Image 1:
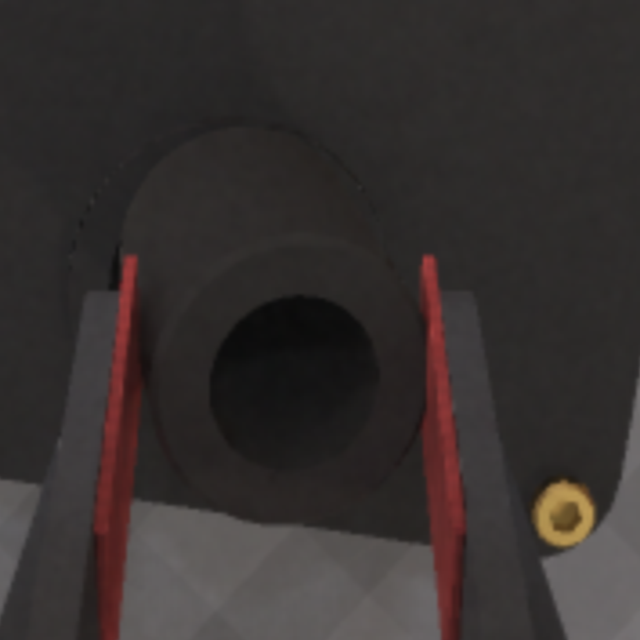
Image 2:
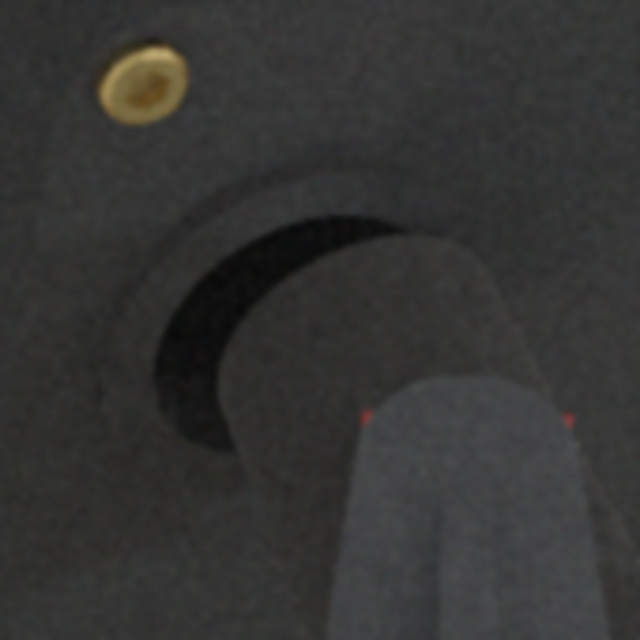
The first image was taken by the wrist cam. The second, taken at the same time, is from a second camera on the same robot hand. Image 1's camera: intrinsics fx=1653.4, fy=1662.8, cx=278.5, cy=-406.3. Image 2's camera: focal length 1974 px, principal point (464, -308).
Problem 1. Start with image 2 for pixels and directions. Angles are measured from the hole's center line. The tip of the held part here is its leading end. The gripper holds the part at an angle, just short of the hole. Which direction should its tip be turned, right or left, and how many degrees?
Left, 3 degrees

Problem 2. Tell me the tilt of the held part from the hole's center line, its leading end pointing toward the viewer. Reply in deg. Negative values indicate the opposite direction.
+4

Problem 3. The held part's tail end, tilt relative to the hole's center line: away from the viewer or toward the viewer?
Away

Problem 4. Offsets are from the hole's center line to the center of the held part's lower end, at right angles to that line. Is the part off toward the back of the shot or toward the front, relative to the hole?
Toward the back

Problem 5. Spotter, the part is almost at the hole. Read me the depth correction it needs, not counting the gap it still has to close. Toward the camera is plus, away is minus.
+2.1 mm

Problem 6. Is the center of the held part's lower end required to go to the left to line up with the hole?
Yes

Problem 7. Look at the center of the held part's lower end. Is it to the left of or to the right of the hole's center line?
Right

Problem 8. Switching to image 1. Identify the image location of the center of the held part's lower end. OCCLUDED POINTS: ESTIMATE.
(239, 247)

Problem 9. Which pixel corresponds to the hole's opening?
(230, 286)

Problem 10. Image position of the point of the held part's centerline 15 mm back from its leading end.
(266, 312)

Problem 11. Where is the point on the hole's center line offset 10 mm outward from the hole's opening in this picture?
(236, 328)

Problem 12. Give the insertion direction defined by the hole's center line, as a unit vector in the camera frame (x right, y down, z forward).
[-0.08, 0.04, 1.00]

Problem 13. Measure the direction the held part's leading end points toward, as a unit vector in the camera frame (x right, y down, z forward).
[-0.18, 0.01, 0.98]

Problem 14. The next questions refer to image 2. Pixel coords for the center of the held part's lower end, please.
(359, 344)

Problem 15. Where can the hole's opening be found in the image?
(299, 337)

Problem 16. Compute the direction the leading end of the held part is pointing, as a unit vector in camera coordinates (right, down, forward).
[-0.38, -0.51, 0.77]

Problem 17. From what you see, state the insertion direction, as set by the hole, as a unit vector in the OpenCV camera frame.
[-0.41, -0.42, 0.81]

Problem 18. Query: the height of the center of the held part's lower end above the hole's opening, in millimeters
1.8 mm

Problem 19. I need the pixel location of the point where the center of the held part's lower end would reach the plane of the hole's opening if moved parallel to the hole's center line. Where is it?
(351, 329)

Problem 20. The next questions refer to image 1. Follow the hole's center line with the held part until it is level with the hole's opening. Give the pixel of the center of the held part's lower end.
(237, 240)
